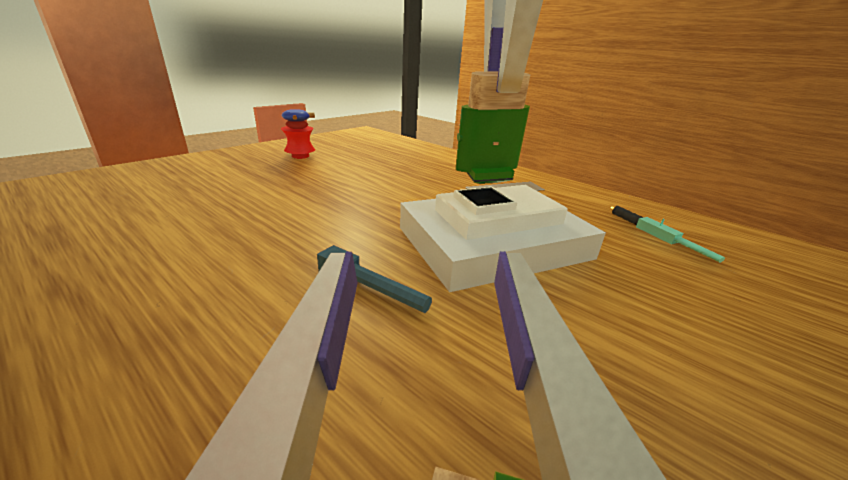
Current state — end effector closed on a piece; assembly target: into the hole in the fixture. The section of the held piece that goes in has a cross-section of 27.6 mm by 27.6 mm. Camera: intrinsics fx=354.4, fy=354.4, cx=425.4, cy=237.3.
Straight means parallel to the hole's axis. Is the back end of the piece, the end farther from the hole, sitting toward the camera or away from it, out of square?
Toward the camera
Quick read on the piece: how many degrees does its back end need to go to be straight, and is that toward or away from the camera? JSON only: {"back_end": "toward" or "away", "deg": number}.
{"back_end": "away", "deg": 6}
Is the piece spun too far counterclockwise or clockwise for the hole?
Clockwise
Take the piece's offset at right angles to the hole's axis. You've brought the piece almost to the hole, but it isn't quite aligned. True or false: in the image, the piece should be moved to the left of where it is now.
False
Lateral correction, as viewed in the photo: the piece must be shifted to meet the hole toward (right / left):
Right
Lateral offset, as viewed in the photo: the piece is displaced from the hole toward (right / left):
Left
